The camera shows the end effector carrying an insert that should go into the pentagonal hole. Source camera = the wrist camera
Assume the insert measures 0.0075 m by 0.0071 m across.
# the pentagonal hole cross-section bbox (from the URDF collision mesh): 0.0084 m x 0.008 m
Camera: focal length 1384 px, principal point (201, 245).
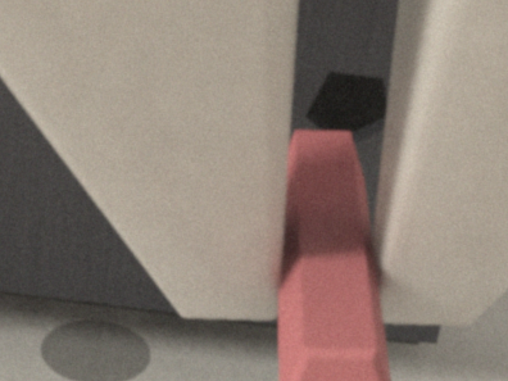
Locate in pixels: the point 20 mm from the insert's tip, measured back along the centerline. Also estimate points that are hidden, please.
(329, 281)
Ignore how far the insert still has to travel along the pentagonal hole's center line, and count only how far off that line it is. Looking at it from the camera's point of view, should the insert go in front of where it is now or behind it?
behind
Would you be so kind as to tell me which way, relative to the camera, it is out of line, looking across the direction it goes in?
Toward the camera
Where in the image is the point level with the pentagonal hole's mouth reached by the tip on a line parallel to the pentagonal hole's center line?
(316, 87)
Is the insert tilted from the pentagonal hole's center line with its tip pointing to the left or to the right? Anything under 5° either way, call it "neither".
neither
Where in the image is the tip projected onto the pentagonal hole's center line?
(358, 185)
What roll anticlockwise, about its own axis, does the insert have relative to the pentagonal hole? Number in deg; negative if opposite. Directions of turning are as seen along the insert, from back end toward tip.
6
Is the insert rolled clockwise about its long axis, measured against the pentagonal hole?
no
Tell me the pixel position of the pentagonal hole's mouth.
(350, 108)
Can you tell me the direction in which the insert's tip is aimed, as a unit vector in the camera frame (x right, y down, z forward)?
[0.04, -0.49, 0.87]
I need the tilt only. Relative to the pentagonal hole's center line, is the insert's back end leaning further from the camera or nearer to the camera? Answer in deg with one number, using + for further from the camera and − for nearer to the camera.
-1
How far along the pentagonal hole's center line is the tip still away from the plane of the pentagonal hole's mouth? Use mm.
15.8 mm
